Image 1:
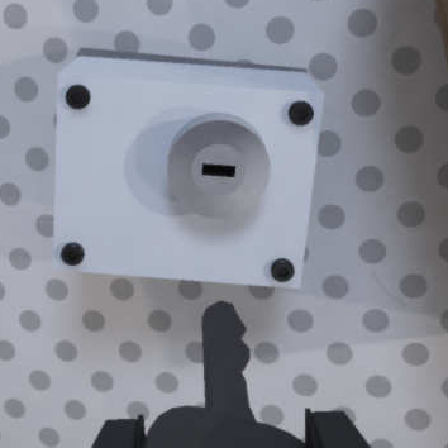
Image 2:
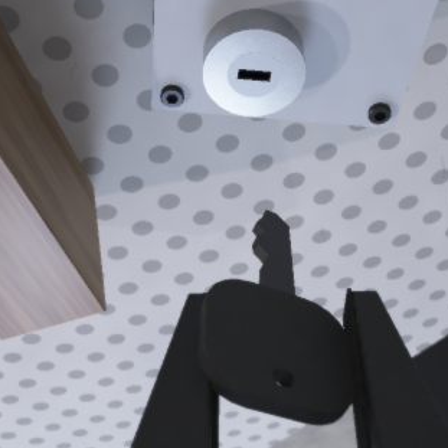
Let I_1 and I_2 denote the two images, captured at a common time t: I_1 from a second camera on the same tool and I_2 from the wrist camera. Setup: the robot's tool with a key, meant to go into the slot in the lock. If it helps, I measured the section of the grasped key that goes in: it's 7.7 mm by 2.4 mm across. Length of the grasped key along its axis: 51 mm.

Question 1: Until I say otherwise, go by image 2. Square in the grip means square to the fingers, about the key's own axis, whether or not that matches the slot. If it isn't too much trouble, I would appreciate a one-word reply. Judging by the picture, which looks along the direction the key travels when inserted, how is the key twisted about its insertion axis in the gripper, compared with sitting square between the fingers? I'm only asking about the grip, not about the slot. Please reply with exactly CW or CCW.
CW

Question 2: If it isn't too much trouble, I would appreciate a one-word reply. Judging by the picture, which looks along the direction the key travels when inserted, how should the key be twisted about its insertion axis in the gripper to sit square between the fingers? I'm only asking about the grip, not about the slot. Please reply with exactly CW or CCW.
CCW

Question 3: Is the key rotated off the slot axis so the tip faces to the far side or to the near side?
far side

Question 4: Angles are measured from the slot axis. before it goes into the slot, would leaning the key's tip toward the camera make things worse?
no

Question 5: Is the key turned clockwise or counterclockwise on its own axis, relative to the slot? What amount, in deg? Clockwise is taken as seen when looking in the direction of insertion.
clockwise, 16°

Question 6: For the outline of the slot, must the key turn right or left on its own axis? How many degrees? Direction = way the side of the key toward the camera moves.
left, 16°

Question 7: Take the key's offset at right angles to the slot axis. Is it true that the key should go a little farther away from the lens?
Yes

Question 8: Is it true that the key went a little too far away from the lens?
No

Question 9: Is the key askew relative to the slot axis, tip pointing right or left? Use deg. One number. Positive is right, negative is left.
0
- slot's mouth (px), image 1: (218, 170)
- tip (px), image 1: (224, 307)
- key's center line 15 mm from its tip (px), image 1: (229, 371)
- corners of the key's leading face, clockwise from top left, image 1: (220, 300), (232, 303), (227, 313), (215, 310)
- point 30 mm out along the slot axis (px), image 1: (223, 214)
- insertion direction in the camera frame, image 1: [0.03, -0.24, 0.97]
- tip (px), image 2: (268, 215)
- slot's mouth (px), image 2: (254, 75)
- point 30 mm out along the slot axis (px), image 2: (258, 157)
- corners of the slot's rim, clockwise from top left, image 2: (238, 68), (271, 71), (269, 81), (237, 78)
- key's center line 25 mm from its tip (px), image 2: (273, 296)
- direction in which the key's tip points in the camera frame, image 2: [-0.02, -0.68, 0.73]
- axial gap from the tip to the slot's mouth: 55.2 mm
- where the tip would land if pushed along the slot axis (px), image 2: (258, 49)
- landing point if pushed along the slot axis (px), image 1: (215, 198)
